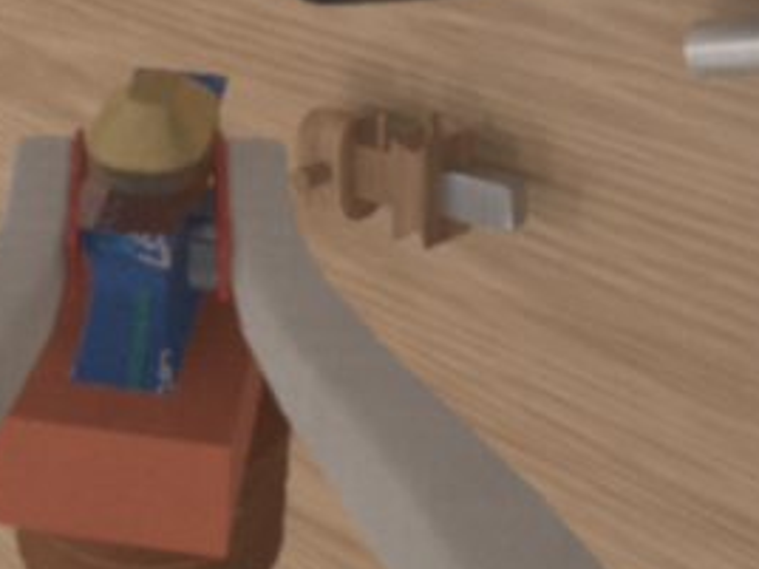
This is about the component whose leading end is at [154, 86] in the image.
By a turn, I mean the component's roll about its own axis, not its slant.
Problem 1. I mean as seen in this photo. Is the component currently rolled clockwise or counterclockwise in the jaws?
clockwise
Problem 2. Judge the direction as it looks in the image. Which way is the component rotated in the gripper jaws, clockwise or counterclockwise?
clockwise
